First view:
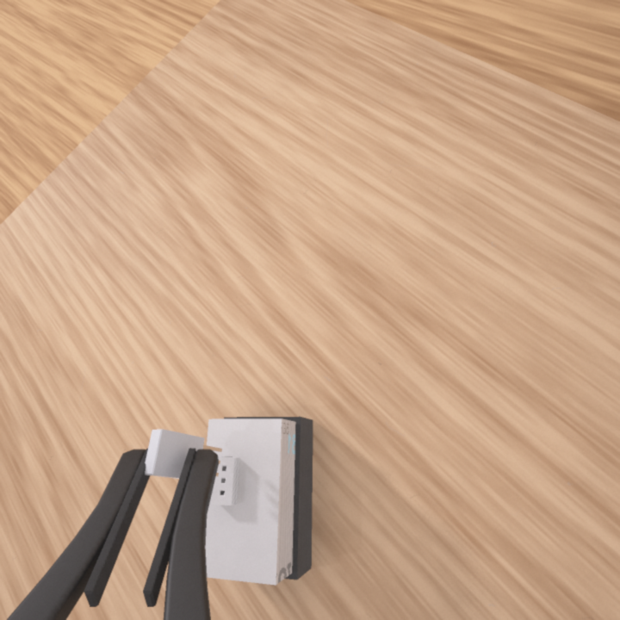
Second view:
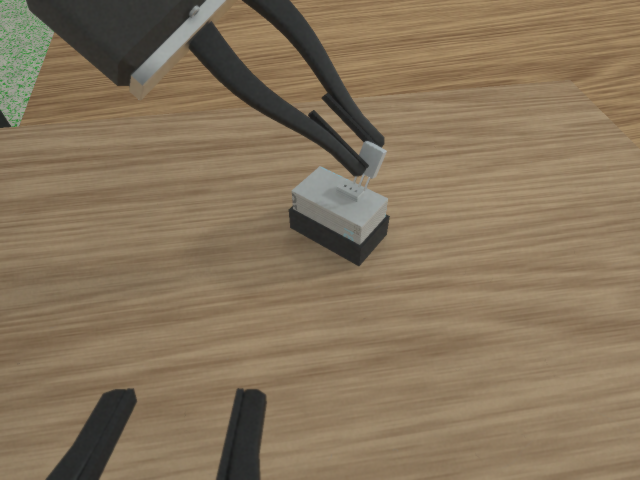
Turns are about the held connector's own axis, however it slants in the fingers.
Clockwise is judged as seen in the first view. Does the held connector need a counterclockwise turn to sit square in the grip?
Yes

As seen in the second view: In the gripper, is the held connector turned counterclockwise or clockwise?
Clockwise

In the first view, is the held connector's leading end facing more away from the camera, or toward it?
Away

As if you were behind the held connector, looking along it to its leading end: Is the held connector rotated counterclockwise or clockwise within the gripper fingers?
Clockwise

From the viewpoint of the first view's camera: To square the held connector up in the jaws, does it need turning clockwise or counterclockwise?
Counterclockwise
